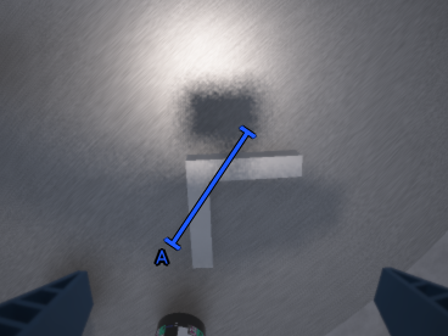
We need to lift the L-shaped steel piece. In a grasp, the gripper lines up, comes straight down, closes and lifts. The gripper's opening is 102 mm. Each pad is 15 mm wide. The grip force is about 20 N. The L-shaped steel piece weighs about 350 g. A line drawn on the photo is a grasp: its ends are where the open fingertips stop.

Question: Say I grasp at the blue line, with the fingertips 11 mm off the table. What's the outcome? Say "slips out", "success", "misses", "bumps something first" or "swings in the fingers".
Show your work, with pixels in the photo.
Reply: Open fingertips: (172, 243) and (247, 132)
Way in: clear.
The fingers overlap it by 9 mm from their tips.
They meet a corner or a slope.
That's too steep for friction to hold.
Answer: slips out
